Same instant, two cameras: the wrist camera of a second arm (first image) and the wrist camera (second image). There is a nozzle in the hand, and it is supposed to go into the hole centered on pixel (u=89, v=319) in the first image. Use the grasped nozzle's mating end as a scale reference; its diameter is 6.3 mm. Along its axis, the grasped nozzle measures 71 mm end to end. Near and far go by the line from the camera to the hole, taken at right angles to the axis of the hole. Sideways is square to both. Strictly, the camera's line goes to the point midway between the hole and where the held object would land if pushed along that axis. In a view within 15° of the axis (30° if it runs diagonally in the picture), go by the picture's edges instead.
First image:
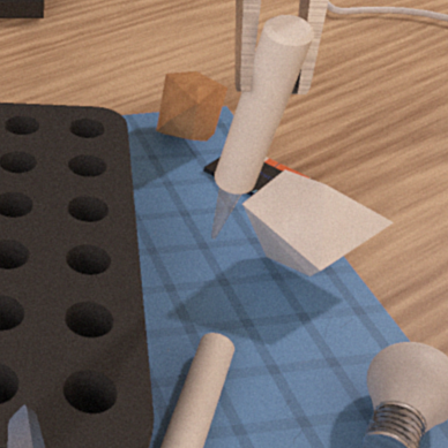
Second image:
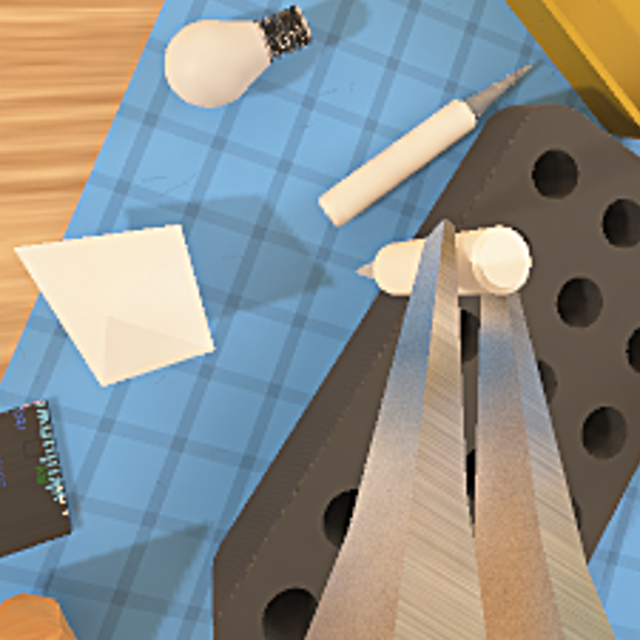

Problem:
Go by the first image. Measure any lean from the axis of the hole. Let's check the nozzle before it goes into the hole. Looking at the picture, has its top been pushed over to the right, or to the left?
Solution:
Right
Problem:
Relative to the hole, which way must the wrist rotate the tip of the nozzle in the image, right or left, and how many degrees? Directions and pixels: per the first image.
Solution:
Right, 3 degrees
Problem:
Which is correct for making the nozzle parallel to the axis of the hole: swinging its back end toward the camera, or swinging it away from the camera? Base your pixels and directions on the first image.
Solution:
Away
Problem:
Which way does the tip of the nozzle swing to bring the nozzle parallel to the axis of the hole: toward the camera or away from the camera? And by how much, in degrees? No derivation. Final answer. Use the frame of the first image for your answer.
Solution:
12 degrees toward
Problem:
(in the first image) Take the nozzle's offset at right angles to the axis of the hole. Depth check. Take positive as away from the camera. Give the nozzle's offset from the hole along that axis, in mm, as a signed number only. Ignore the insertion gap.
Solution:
+29
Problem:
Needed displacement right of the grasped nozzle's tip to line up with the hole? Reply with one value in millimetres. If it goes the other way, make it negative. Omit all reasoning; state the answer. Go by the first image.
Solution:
-28
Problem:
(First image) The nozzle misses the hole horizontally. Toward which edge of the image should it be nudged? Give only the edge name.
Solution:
left
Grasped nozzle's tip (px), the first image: (213, 237)
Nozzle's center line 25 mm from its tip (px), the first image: (235, 177)
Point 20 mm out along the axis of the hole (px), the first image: (95, 263)
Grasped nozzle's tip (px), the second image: (360, 271)
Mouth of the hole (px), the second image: (508, 253)
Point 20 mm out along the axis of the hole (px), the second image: (540, 267)
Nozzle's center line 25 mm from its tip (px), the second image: (397, 268)
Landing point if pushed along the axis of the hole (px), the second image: (350, 262)
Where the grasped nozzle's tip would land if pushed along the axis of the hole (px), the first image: (205, 268)
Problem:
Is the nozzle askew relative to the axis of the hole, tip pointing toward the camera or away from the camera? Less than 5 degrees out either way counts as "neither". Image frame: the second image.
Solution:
neither
